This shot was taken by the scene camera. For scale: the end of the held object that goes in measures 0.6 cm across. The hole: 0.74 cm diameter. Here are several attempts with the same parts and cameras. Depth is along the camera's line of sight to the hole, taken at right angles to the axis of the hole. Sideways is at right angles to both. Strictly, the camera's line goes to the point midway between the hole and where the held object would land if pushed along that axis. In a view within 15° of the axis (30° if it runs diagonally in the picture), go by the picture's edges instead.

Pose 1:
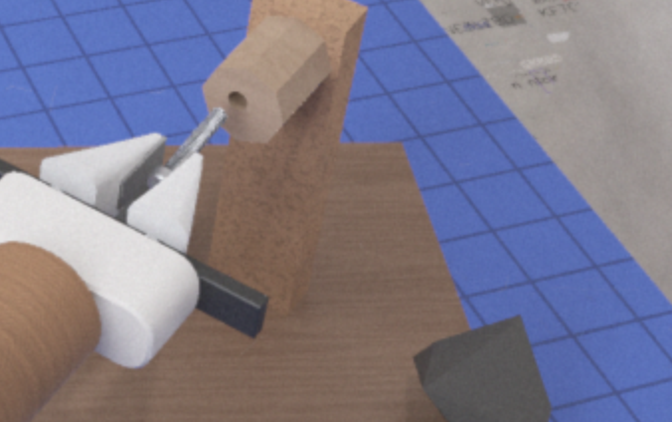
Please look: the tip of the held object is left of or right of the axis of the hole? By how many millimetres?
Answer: 1.2 mm left

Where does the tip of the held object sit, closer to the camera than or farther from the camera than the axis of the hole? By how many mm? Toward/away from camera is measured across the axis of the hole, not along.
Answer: 0.2 mm closer

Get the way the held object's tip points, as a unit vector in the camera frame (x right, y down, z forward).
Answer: [0.56, -0.54, 0.62]

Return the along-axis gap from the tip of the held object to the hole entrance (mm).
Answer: 10.6

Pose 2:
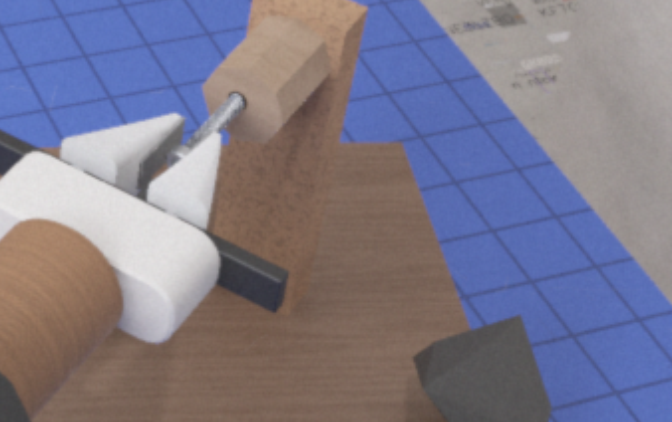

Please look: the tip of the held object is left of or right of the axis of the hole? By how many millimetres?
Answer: 0.0 mm

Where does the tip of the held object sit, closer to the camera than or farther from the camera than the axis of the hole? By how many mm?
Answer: 0.0 mm

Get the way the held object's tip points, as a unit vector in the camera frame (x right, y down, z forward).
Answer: [0.57, -0.48, 0.67]

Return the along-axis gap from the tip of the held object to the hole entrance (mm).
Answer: 0.1

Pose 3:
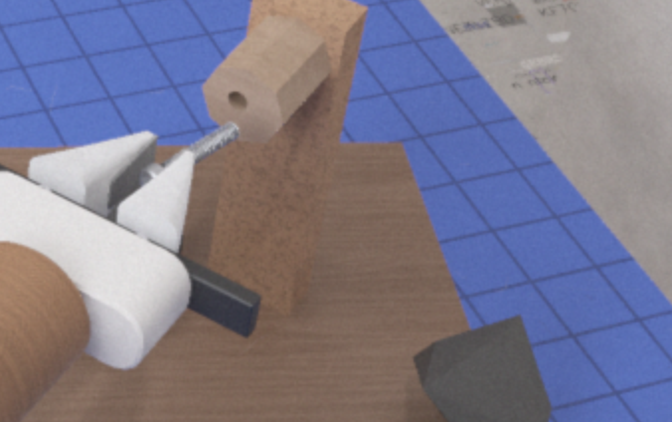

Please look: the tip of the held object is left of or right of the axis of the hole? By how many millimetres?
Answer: 5.5 mm right

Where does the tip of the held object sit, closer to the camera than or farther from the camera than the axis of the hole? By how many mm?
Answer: 8.1 mm closer

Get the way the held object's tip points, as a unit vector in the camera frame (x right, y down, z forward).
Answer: [0.73, -0.38, 0.57]

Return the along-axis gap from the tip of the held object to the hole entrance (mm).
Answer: 19.7

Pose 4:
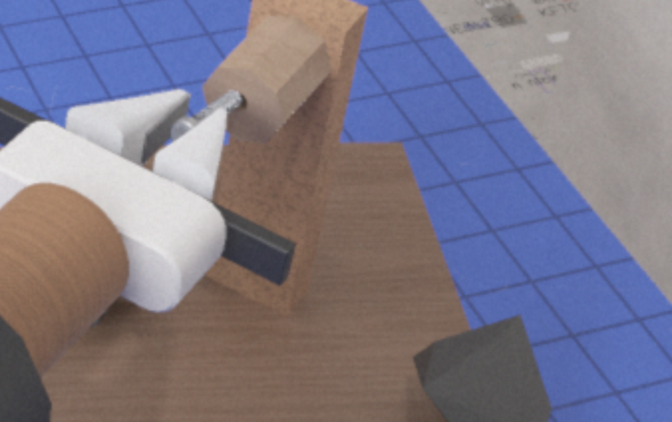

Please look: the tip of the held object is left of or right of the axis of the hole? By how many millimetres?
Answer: 1.4 mm left

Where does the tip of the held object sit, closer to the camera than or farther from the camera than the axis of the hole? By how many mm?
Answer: 0.4 mm closer

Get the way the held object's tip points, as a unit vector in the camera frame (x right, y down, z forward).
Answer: [0.51, -0.25, 0.82]

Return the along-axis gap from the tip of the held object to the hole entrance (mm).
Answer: 0.9

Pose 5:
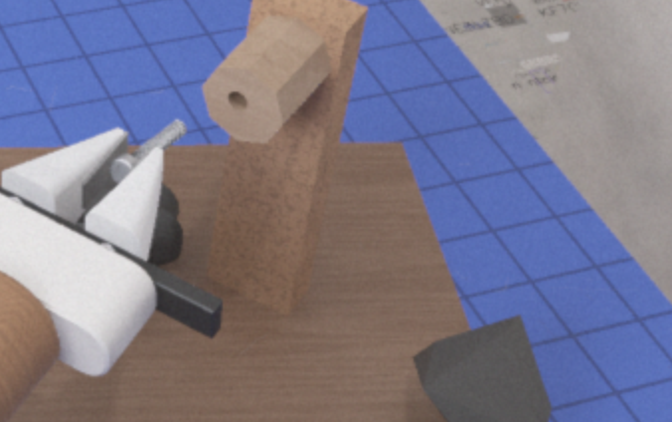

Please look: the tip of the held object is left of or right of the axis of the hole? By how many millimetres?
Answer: 7.8 mm left

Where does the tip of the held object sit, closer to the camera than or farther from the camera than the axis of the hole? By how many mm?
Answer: 20.0 mm farther

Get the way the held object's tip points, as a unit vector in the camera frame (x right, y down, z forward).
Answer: [0.54, -0.32, 0.78]

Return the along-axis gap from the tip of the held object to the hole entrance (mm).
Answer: 8.8

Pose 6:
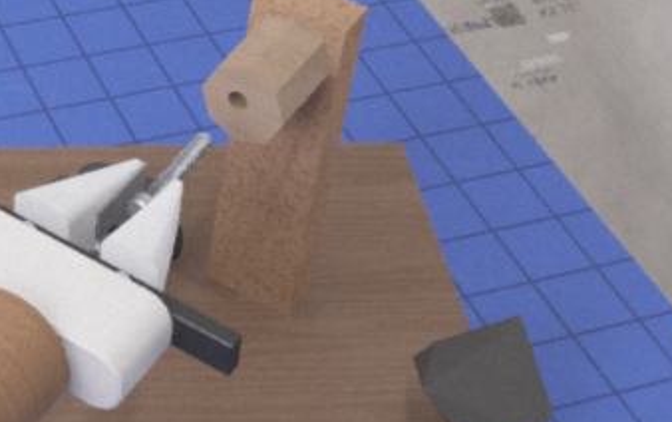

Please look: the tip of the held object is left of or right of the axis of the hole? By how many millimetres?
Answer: 1.0 mm right

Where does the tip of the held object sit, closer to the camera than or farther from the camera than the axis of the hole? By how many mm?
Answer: 1.6 mm closer

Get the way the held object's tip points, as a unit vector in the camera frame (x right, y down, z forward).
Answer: [0.59, -0.53, 0.61]

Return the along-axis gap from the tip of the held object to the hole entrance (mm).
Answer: 25.2

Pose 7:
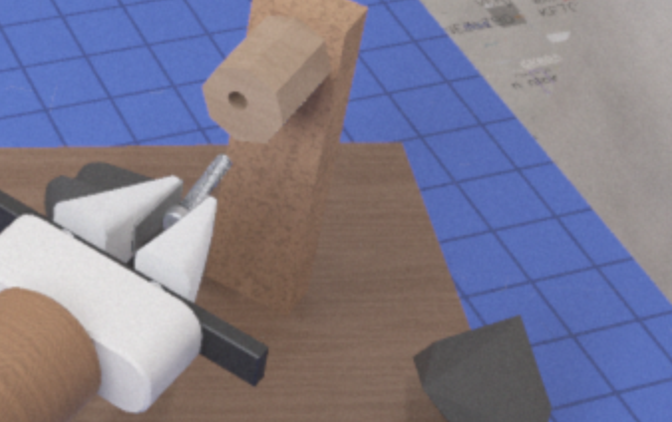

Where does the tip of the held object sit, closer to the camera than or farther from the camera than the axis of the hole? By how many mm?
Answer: 18.8 mm farther

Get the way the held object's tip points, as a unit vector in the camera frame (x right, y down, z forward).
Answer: [0.49, -0.46, 0.74]

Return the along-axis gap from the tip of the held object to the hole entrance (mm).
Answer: 6.9

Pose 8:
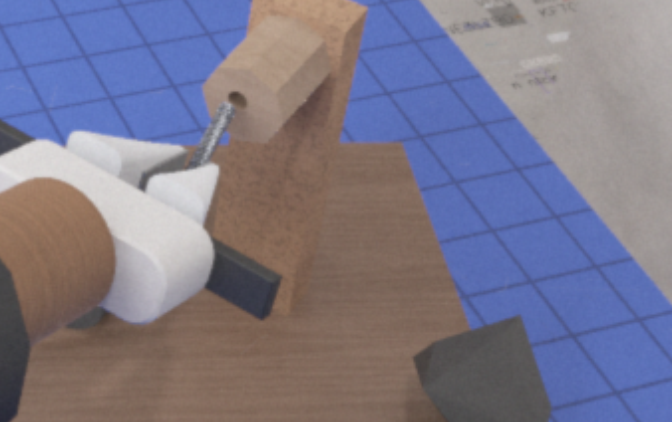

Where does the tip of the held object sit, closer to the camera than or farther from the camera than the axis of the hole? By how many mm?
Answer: 1.6 mm closer

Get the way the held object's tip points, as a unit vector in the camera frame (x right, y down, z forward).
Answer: [0.47, -0.75, 0.46]

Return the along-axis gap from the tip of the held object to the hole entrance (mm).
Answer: 7.0
